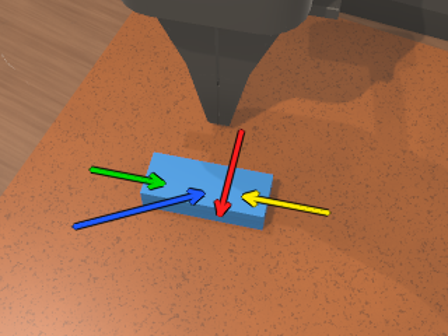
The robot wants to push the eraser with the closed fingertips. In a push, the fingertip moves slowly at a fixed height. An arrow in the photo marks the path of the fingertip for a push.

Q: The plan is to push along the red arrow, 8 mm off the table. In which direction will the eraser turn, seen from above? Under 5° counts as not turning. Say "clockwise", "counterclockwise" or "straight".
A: clockwise
